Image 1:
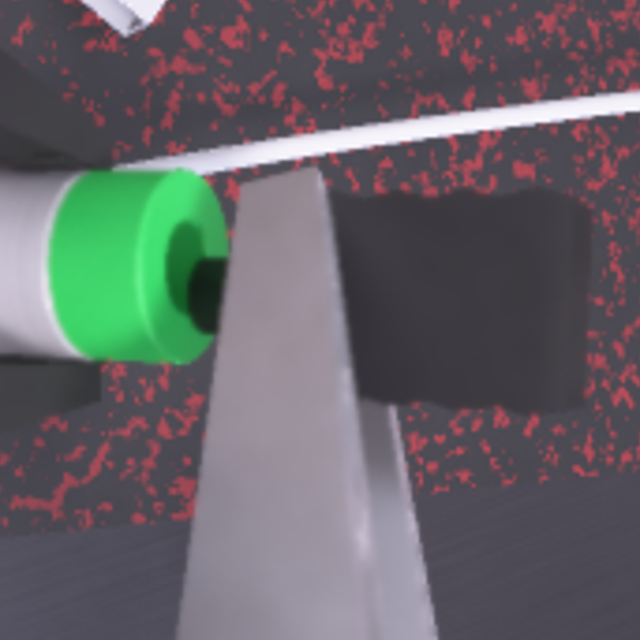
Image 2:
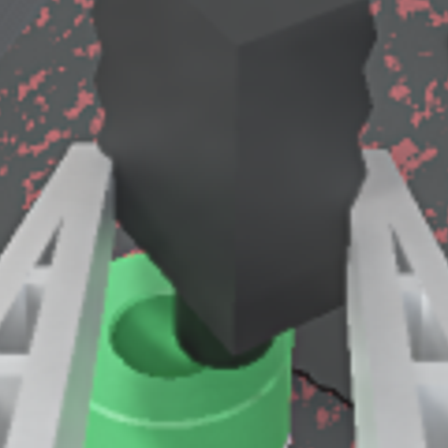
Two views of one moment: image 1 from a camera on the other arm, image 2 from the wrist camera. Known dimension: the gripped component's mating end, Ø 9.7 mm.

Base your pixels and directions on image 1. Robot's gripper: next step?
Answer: Shift the gripped component 3 mm up in the image and 4 mm toward the camera. Then guide it straight in.
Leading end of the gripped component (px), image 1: [203, 295]
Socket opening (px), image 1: [188, 266]
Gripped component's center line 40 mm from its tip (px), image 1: [537, 304]
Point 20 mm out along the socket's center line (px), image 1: [346, 268]
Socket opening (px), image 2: [170, 331]
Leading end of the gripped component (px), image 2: [224, 334]
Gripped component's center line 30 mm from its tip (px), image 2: [227, 90]
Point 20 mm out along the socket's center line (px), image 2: [167, 175]
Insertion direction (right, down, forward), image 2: [-0.01, 0.78, 0.62]
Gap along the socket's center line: 0 mm
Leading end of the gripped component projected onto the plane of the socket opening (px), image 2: [224, 335]
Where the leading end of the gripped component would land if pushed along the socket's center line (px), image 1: [202, 295]
